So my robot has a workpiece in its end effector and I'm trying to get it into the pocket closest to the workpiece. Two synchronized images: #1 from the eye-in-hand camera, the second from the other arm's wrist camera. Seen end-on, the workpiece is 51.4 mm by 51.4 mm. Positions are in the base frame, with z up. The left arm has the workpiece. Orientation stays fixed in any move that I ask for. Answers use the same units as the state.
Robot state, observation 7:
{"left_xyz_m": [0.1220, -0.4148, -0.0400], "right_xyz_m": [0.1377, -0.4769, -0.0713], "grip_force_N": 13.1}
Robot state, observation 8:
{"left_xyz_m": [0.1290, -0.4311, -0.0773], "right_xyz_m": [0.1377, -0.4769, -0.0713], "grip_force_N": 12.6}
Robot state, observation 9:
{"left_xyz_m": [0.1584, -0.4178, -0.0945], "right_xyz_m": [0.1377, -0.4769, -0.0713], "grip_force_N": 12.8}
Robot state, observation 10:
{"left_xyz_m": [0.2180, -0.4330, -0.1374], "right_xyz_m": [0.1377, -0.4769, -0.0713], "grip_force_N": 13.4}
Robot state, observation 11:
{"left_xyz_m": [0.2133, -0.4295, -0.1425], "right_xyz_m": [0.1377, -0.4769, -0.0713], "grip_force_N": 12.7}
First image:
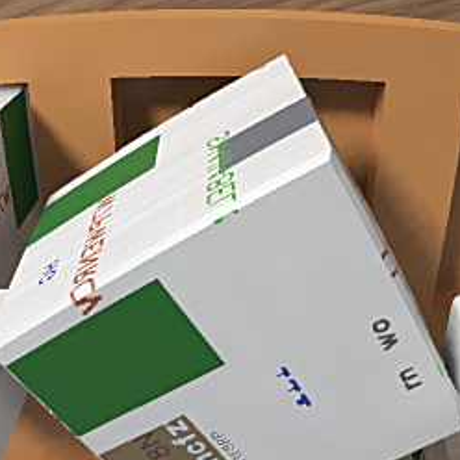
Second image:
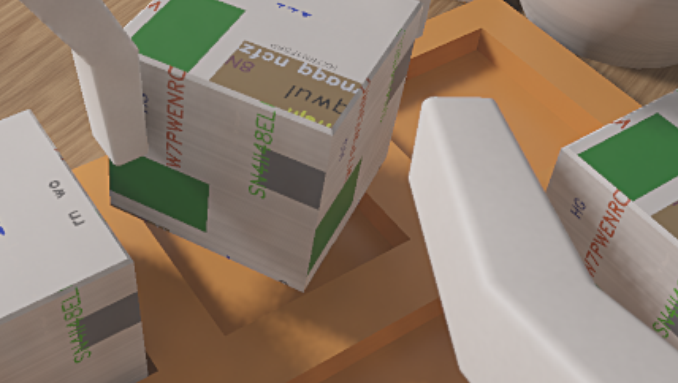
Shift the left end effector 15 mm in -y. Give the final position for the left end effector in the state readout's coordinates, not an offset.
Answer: [0.2133, -0.4445, -0.1425]

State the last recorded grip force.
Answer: 12.7 N

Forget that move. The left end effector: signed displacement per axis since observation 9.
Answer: [0.0549, -0.0117, -0.0480]

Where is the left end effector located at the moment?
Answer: [0.2133, -0.4295, -0.1425]
